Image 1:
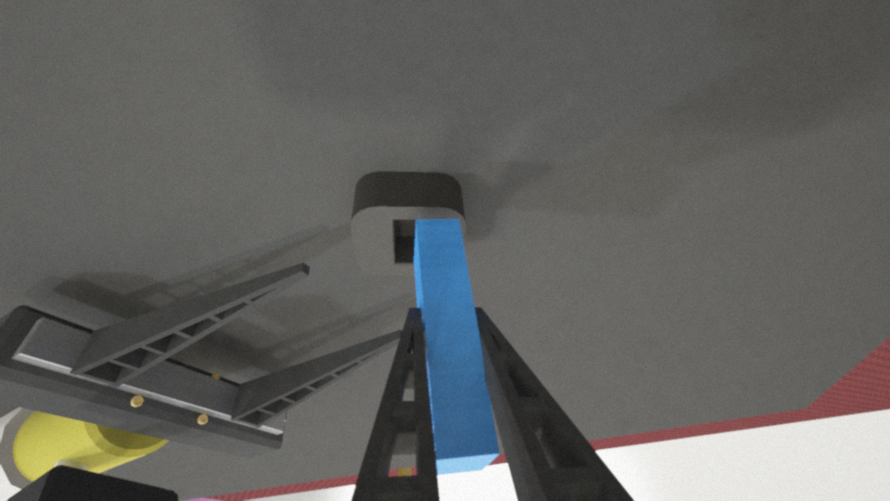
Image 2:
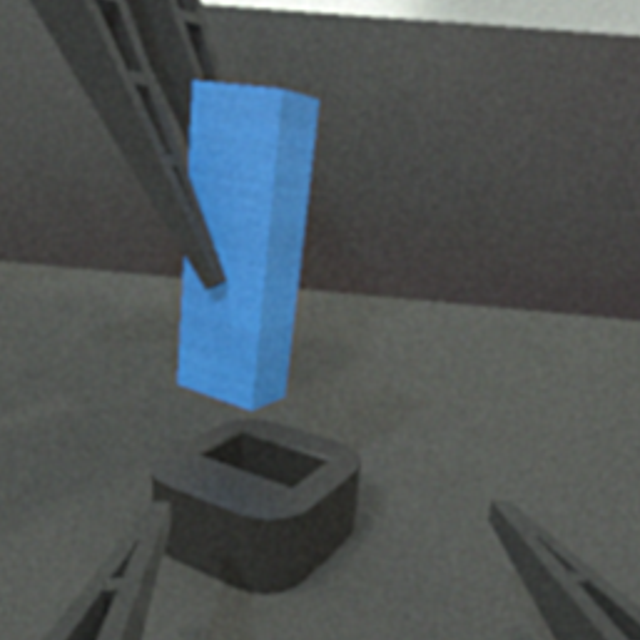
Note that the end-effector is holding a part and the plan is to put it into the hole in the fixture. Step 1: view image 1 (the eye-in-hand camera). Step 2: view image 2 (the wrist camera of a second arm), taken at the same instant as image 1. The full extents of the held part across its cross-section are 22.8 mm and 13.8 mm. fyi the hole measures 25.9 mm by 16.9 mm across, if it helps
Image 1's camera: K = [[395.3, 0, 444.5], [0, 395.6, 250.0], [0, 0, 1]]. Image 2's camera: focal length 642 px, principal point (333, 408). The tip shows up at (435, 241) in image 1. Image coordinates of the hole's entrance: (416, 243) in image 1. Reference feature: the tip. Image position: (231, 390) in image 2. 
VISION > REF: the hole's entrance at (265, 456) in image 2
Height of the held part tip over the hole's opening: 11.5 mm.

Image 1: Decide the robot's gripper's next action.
Tilt the part's rear end 3° left and 2° to the near side, pivoting on its tip. Move the part 6.8 mm left and 14.4 mm to the far side. Then slide it straight in.

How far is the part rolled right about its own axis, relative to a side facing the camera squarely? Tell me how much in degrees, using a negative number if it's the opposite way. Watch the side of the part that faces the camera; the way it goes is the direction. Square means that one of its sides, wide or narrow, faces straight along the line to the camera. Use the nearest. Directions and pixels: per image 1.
8
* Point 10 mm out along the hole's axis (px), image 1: (416, 264)
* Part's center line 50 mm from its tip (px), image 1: (452, 389)
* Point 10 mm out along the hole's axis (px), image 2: (266, 418)
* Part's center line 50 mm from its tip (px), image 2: (249, 179)
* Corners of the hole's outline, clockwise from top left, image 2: (199, 454), (242, 430), (329, 458), (291, 487)
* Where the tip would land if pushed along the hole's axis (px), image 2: (230, 431)
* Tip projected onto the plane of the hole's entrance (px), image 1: (433, 217)

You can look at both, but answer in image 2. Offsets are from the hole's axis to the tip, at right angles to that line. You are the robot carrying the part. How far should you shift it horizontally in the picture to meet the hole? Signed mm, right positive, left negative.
+8.6 mm

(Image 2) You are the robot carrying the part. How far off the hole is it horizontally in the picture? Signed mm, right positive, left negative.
-8.6 mm
